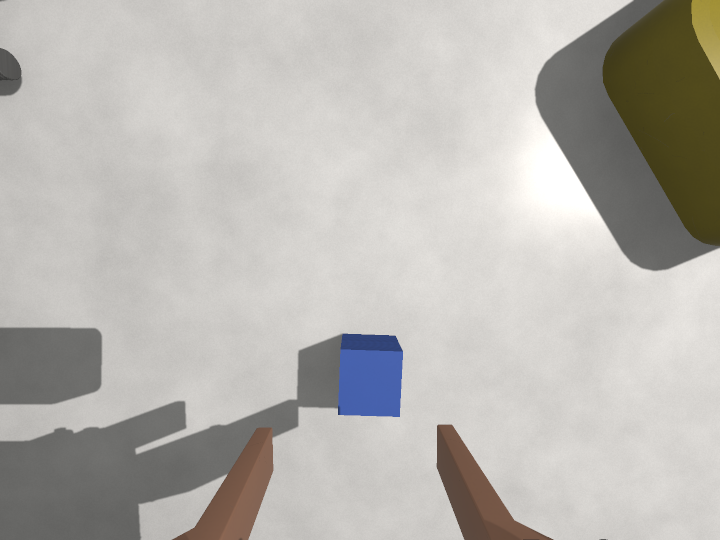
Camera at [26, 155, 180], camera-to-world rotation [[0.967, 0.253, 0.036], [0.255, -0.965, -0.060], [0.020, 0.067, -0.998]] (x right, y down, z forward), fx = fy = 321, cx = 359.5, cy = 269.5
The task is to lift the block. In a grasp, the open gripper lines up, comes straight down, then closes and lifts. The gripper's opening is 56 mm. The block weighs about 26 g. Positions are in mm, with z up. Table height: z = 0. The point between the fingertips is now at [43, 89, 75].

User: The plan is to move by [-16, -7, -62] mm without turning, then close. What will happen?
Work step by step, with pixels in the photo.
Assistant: Open fingertips: [269, 382] and [374, 380]
Their height above the table: 13 mm
Way in: a finger hits the block at [386, 378].
Answer: A finger hits the block on the way in.

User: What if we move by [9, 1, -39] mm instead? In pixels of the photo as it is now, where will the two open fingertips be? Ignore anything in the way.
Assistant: [314, 398] and [435, 396]

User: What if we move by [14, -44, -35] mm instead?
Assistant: [299, 498] and [421, 496]

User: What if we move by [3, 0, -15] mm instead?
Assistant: [290, 426] and [434, 424]

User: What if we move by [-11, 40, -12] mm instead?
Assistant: [278, 321] and [429, 319]

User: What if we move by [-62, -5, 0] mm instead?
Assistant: [88, 420] and [256, 418]

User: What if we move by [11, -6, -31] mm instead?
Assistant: [312, 423] and [439, 421]

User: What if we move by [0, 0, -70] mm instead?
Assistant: [304, 371] and [404, 369]
